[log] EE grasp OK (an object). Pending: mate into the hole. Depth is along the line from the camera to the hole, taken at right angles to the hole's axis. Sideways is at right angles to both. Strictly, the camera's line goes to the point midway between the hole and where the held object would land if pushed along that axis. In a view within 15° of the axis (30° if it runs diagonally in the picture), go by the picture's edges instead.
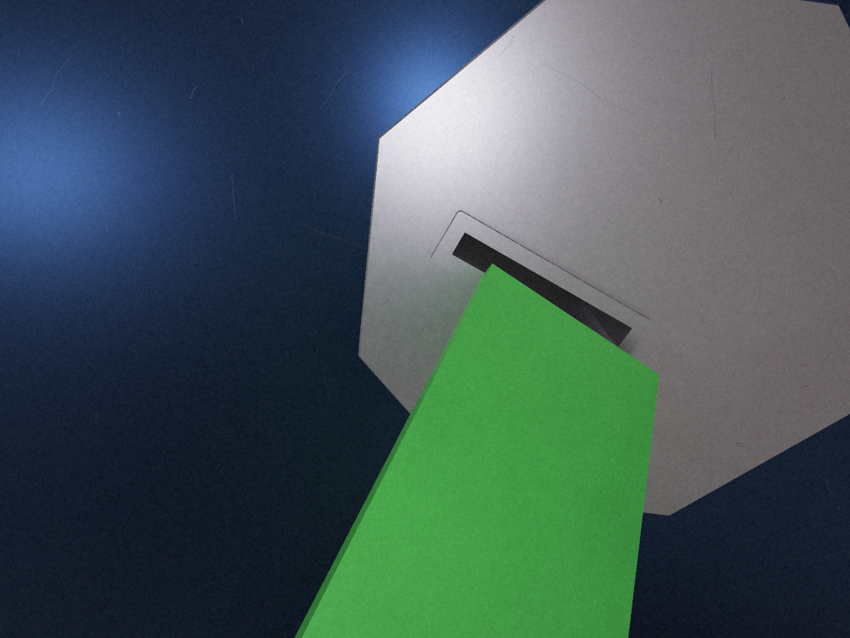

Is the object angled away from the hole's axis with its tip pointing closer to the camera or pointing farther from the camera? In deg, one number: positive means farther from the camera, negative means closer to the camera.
-6
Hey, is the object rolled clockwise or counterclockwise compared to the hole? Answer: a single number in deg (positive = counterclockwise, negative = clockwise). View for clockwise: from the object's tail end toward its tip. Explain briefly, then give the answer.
Across its tip, its midline runs from (486, 270) to (651, 379)
Matched to the hole, that would run from (485, 271) to (652, 378)
So it's rolled about 1° clockwise
Final answer: -1
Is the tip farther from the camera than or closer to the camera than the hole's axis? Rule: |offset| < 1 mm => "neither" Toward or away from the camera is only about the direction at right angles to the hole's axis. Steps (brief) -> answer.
Tip at (569, 325), hole at (543, 292)
Gap along the axis ≈ 3.9 mm
Pushed straight in, it lands at (565, 319)
Its miss has a component of 34.2 px farther from the camera
Scale that way ≈ 4.36 px/mm
Offset = 34.2 / 4.36 = 7.8 mm
Final answer: farther
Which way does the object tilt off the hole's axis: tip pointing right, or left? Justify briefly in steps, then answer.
Tip at (569, 325)
50 mm back along its center line: (505, 539)
If it were straight, that would be at (657, 467)
The difference has a component of 175.0 px left
At about 7.24 px/mm, that's 175.0 / 7.24 = 24.2 mm
Its tail end leans asin(24.2 / 50) = 29° that way, so its tip points right
Final answer: right
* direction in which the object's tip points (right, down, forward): [0.36, -0.62, 0.69]
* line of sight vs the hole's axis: 21°
